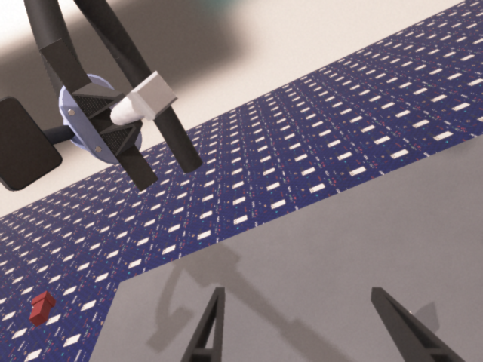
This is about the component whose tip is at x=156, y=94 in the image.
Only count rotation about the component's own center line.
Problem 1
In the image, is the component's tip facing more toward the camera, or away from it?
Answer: Toward
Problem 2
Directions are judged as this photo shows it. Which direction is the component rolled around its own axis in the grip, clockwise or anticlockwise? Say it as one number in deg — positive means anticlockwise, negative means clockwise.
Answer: 8
